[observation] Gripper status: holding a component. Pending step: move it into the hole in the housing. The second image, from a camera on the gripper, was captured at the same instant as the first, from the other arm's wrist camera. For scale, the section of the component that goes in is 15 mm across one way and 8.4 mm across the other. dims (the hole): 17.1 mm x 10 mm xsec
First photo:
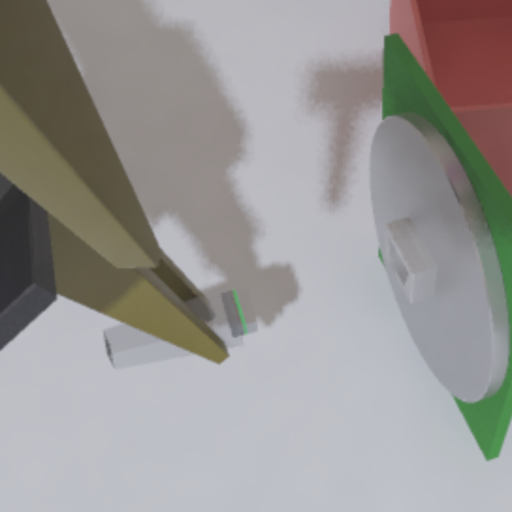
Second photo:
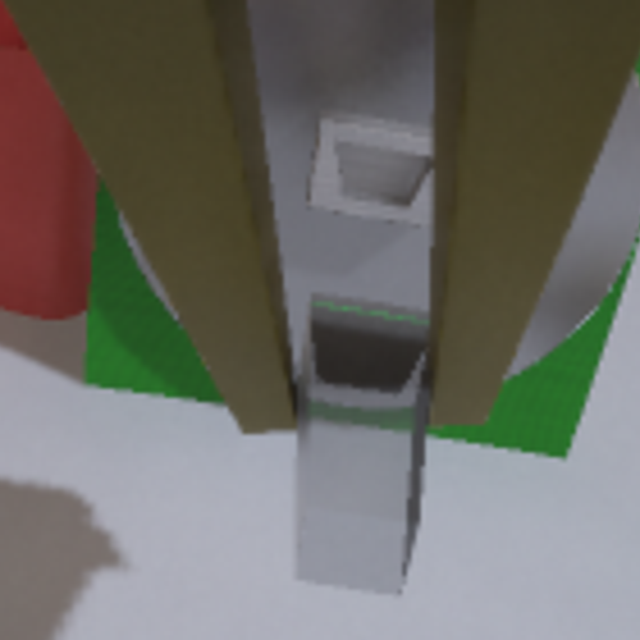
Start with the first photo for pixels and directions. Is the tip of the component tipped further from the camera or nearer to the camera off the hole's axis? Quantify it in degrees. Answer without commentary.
Nearer, 2 degrees
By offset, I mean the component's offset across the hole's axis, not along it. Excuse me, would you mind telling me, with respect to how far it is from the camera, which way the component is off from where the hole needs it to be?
Too far from the camera
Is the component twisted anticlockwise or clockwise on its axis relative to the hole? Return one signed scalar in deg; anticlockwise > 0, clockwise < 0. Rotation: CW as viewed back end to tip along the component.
1
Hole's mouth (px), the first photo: (397, 264)
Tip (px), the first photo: (253, 311)
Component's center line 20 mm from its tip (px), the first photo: (193, 327)
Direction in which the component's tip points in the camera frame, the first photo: [0.96, -0.26, 0.13]
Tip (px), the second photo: (365, 328)
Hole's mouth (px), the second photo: (380, 176)
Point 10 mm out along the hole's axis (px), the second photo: (384, 194)
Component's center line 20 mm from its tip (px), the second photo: (362, 404)
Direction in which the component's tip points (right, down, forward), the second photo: [0.09, -0.60, 0.79]
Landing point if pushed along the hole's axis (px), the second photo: (355, 204)
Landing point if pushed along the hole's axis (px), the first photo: (393, 267)
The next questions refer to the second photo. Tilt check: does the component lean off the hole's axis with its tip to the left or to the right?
Right
